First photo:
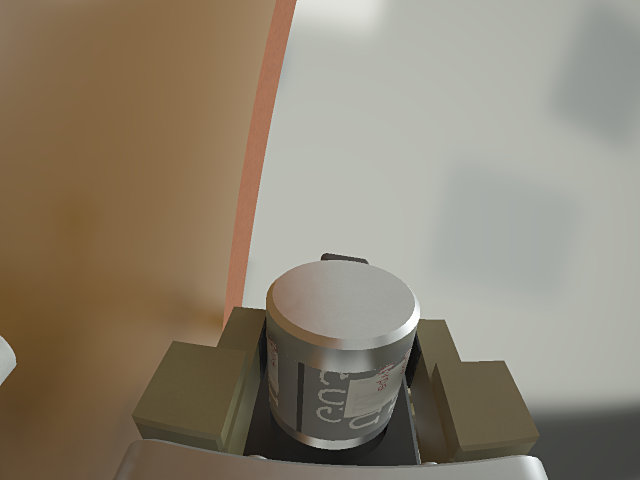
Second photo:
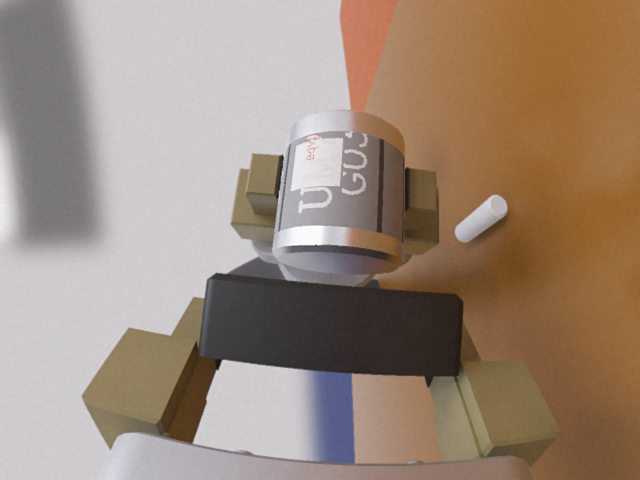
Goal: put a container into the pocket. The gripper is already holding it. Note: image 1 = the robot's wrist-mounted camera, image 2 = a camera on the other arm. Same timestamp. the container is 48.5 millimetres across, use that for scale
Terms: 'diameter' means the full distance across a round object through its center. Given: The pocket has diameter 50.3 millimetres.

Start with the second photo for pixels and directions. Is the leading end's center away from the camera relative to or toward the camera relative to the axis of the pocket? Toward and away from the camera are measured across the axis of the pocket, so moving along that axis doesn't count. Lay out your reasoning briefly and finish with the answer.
The second photo: leading end at (337, 265), pocket at (334, 296)
The first photo: leading end at (331, 401), pocket at (329, 414)
Let g be the gap along the axis, d the offset away from the second photo's camera, and s the offset to the right in the second photo
s ≈ 0.0 mm
In the second photo it looks 11.4 mm out along the axis: 1.0 g - 0.09 d = 11.4
In the first photo it looks 5.3 mm out along the axis: 0.61 g - 0.79 d - 0.01 s = 5.3
Solving: g = 11.6 mm, d = 2.3 mm
Final answer: Away
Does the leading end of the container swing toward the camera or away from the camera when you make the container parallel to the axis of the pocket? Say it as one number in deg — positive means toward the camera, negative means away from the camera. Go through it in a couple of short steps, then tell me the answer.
Leading end at (337, 265)
50 mm back along its center line: (345, 144)
If it were straight, that would be at (345, 145)
The difference has a component of 0.4 px toward the camera
At about 1.18 px/mm, that's 0.4 / 1.18 = 0.3 mm
Its rear end leans asin(0.3 / 50) = 0° that way
Final answer: 0
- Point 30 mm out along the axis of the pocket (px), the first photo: (335, 366)
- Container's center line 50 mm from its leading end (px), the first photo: (343, 299)
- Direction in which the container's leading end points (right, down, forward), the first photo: [-0.05, 0.91, 0.41]
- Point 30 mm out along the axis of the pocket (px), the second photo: (341, 216)
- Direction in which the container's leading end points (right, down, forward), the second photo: [-0.09, 0.97, -0.24]
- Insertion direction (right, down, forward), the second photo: [-0.09, 0.97, -0.24]
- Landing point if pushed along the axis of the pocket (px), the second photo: (334, 296)
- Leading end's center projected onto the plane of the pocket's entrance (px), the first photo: (329, 418)
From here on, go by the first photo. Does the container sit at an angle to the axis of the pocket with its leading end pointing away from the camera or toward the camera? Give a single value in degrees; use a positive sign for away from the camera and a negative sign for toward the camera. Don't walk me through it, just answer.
0
